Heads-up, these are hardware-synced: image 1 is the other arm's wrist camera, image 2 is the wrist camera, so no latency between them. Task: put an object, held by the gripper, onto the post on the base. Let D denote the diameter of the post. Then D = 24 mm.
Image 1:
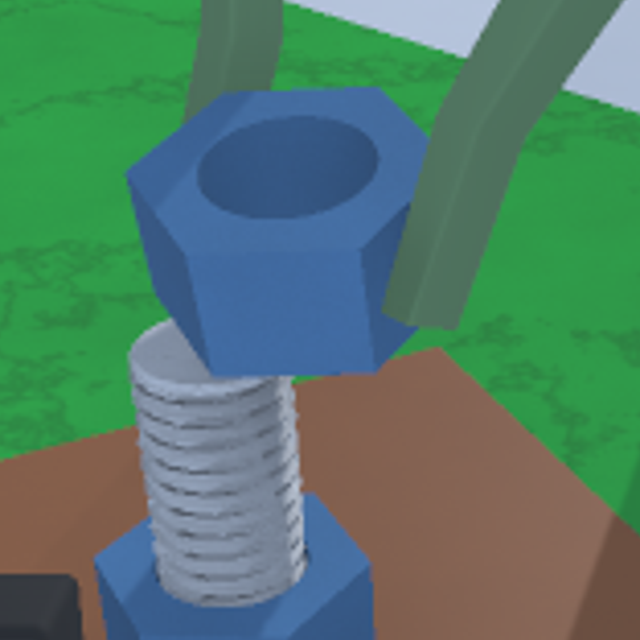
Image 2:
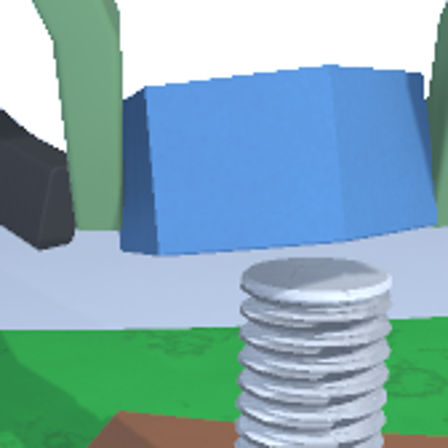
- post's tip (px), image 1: x=209, y=347
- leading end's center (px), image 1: x=307, y=289
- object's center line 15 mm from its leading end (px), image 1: x=293, y=200
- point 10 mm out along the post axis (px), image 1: x=202, y=283
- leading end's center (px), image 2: x=275, y=240
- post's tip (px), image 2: x=317, y=273
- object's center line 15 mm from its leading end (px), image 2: x=265, y=129
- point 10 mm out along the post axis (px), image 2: x=319, y=207
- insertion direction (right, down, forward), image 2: [0.00, 1.00, 0.07]
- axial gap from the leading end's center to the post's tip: 7.7 mm
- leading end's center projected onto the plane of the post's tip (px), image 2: x=273, y=295
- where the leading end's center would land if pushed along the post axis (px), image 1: x=310, y=338
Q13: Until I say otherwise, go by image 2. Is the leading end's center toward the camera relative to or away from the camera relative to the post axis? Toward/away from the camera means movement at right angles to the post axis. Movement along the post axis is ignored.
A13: toward
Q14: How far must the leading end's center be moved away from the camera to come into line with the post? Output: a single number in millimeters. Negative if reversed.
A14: 13.5
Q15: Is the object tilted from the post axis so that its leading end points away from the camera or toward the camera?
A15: toward
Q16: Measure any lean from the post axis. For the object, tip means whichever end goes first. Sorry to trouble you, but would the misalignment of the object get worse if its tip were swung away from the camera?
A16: No
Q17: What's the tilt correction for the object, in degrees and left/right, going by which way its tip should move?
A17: 6° left
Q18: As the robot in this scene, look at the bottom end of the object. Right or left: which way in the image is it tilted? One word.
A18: right
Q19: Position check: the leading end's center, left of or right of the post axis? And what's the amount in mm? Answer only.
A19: 6.1 mm left
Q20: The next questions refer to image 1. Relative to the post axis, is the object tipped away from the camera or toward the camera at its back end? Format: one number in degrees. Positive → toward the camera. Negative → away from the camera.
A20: 10
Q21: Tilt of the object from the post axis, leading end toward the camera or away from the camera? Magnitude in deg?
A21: 10° away
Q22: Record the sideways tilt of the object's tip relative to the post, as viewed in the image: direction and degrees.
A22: Right, 5°
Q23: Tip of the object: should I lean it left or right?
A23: Left.
